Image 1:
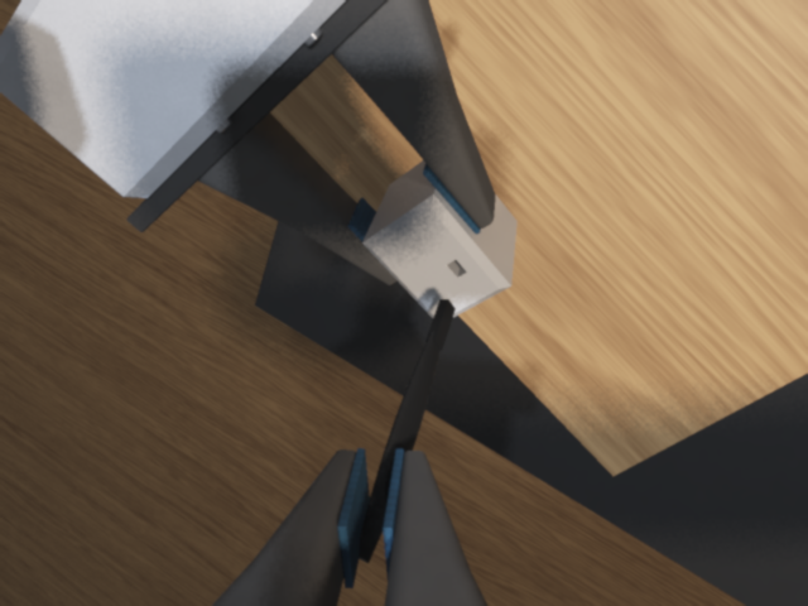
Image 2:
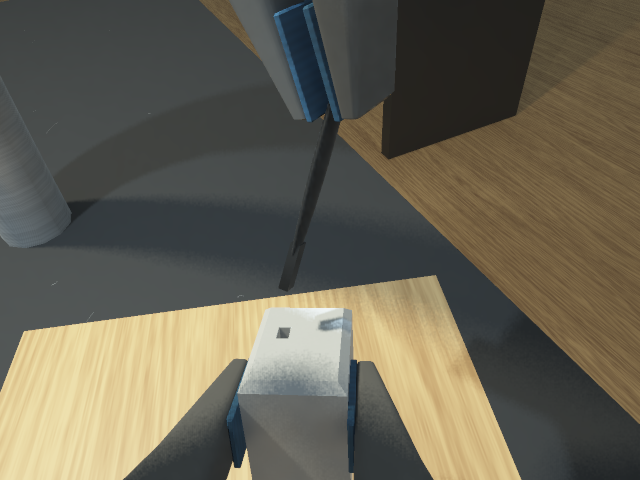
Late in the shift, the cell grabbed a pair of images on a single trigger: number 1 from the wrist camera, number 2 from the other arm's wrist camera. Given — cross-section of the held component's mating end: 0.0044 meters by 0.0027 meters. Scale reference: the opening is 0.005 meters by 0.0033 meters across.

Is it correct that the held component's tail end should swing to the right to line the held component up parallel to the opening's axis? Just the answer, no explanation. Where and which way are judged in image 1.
yes
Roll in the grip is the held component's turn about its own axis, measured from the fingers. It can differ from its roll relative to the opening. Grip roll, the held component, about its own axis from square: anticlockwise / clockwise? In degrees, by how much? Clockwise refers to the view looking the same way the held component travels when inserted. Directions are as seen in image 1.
25 degrees anticlockwise
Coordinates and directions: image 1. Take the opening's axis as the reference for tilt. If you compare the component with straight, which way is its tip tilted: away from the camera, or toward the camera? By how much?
Toward the camera, 19 degrees
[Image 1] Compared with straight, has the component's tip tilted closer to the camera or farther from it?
Closer to the camera.
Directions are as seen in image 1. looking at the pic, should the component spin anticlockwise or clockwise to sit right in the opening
anticlockwise
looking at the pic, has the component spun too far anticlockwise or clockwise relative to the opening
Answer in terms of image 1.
clockwise
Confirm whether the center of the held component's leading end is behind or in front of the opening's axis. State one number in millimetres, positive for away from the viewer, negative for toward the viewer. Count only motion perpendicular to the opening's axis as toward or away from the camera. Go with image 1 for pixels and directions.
2.0
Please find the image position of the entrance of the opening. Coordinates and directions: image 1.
[456, 269]
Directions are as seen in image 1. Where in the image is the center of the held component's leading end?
[447, 303]
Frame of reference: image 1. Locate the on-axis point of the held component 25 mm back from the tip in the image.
[420, 387]
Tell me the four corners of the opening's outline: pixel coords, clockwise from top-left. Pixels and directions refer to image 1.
[446, 265], [455, 259], [466, 272], [457, 277]
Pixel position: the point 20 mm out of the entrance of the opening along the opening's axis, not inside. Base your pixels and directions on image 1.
[447, 312]
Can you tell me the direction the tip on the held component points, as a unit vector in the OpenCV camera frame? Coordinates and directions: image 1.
[0.31, -0.80, 0.52]
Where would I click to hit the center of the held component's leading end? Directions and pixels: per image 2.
[285, 287]
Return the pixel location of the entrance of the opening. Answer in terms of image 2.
[283, 332]
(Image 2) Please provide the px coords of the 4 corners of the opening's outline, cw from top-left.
[279, 327], [290, 327], [288, 338], [276, 338]
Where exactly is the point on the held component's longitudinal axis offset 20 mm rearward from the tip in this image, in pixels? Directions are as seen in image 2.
[305, 217]
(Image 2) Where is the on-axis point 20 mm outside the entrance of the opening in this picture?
[276, 269]
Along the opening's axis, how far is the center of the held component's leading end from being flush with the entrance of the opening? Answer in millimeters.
13.8 mm
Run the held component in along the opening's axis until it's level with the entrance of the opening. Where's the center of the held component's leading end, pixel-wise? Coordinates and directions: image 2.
[290, 330]
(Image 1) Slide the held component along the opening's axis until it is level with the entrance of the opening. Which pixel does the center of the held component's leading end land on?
[454, 274]
